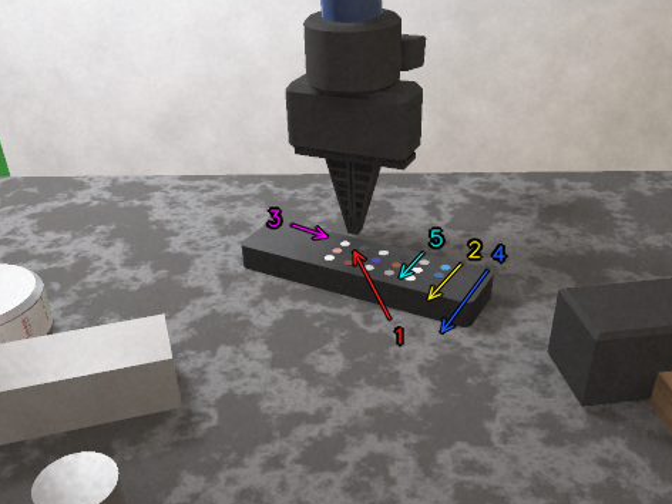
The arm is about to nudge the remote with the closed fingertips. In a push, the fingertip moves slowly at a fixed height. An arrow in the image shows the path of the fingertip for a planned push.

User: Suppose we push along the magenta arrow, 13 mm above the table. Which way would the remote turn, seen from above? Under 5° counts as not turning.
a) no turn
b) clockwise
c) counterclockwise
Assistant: a
